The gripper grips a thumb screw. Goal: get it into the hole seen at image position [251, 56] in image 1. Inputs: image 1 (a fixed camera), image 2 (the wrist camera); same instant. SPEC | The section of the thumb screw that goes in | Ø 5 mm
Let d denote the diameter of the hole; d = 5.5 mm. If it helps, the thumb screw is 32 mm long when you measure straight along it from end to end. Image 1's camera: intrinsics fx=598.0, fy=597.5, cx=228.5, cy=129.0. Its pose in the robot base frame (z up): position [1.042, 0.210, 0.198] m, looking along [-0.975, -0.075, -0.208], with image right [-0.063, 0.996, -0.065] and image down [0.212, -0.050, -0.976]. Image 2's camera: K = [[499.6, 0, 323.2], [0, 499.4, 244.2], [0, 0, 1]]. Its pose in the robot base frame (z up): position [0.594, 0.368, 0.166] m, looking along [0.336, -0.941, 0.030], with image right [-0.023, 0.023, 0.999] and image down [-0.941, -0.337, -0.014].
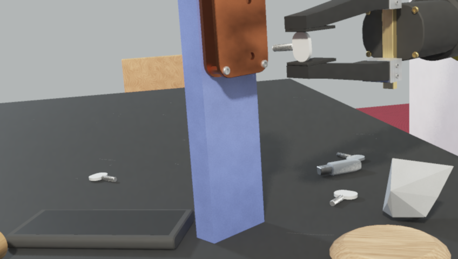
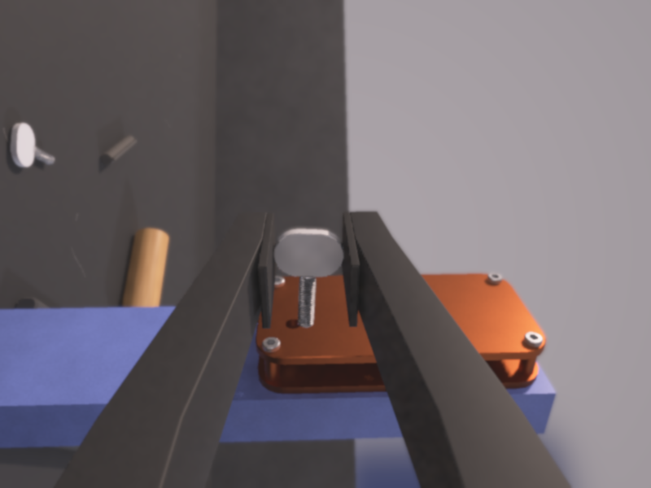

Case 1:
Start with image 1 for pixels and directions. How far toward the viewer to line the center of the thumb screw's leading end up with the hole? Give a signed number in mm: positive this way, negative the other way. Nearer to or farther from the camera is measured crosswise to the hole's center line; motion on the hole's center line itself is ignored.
12

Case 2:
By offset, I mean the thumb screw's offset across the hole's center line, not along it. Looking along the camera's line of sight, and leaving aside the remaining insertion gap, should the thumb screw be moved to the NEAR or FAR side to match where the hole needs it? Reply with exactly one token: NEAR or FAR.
NEAR

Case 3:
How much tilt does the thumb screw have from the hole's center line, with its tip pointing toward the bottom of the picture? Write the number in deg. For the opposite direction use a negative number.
3
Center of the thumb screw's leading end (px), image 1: (274, 48)
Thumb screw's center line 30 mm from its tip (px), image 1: (308, 46)
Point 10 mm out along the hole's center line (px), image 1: (262, 56)
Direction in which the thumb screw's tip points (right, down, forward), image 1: [-0.69, -0.05, 0.73]
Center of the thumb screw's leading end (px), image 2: (305, 323)
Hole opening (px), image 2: (293, 323)
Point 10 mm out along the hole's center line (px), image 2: (292, 299)
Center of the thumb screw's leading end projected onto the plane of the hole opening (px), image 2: (305, 347)
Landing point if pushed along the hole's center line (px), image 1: (263, 48)
